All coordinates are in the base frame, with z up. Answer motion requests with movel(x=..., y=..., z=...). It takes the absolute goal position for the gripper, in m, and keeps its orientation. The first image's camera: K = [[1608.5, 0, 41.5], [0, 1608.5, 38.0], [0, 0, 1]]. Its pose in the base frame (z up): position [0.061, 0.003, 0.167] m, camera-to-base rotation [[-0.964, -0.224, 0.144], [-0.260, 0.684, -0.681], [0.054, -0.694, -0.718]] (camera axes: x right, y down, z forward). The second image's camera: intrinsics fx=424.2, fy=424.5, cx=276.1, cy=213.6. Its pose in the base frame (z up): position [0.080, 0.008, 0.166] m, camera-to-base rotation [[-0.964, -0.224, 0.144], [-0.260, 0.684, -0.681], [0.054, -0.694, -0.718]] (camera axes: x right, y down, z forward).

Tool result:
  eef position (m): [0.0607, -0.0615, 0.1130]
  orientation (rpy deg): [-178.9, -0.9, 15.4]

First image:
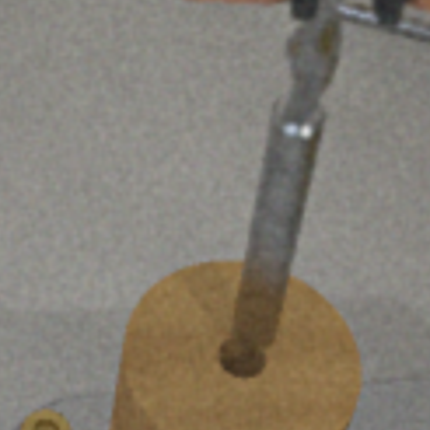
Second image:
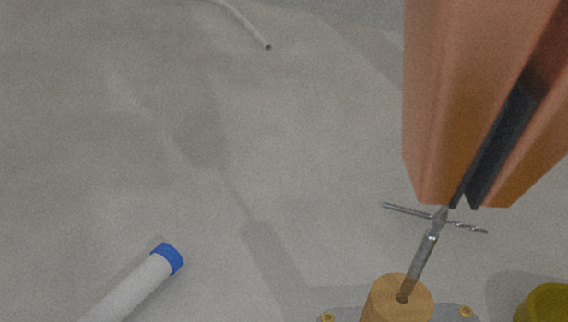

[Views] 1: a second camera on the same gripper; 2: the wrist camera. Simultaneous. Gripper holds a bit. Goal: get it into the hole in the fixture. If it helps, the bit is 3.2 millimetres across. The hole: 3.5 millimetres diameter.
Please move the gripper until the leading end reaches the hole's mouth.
movel(x=0.0611, y=-0.0604, z=0.1115)

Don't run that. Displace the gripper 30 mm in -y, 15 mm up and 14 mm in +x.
movel(x=0.0747, y=-0.0915, z=0.1280)
